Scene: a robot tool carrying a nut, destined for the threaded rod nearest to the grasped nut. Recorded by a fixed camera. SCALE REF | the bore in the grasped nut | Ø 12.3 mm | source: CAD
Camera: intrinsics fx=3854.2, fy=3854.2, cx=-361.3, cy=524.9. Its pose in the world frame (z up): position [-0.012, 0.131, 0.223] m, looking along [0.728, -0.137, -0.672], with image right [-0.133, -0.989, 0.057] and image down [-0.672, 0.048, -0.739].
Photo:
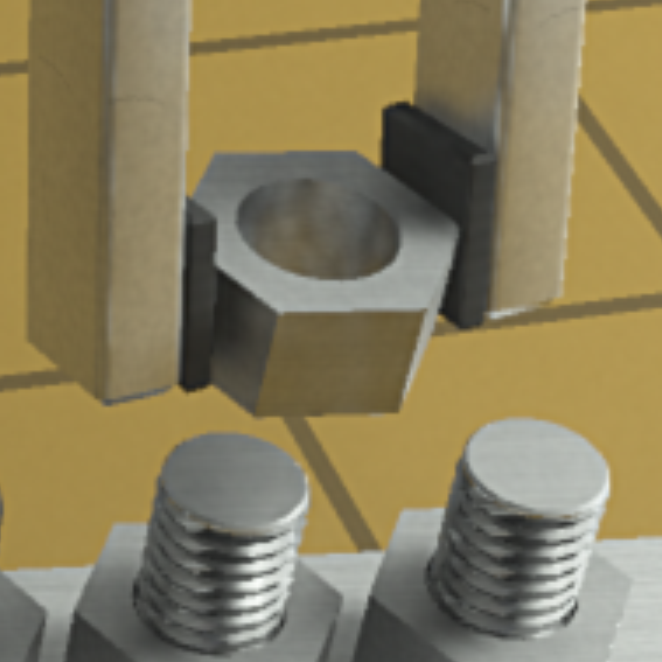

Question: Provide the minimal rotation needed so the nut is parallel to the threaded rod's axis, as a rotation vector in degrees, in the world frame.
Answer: [-1, 0, 0]
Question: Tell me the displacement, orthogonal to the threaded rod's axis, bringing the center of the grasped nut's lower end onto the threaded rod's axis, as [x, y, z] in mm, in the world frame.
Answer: [-2.2, 2.9, 0.0]
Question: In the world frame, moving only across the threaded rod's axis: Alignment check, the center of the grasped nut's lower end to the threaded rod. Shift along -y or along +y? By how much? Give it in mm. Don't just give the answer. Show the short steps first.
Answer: Move right ≈ -1.9 mm, along [-0.38, -0.92, 0.00]
Move farther from the camera ≈ -3.1 mm, along [0.92, -0.38, 0.00]
y: -1.9 × -0.92 + -3.1 × -0.38 = 2.9 mm
Answer: 2.9 mm +y
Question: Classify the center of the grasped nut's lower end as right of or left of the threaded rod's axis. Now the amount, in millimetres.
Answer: 1.9 mm right
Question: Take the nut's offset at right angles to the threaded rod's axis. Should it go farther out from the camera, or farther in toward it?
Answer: Farther in toward the camera, 3.1 mm.
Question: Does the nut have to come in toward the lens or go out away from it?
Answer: in
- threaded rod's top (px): (235, 478)
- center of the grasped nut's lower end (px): (292, 336)
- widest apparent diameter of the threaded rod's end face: 150 px
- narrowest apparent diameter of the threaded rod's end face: 96 px
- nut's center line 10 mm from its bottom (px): (317, 231)
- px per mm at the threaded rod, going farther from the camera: 8.4
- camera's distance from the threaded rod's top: 30.2 cm
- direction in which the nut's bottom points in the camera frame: [-0.08, 0.74, 0.66]
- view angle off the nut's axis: 53°
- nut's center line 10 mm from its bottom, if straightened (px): (315, 231)
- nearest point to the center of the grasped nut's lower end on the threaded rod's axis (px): (262, 356)
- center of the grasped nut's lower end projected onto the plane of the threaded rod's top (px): (265, 458)
